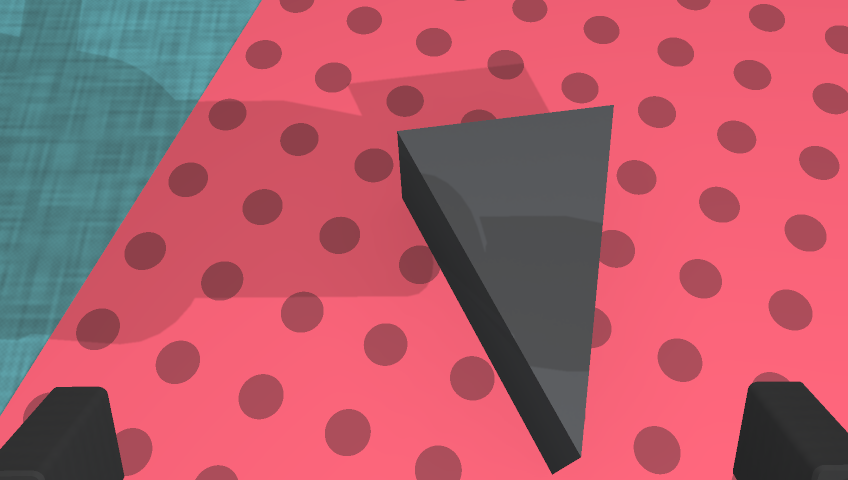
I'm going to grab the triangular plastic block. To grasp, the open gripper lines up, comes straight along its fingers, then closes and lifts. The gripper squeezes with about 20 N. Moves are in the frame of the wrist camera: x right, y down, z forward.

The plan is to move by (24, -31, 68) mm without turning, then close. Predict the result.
It's held firmly, and lifts cleanly.
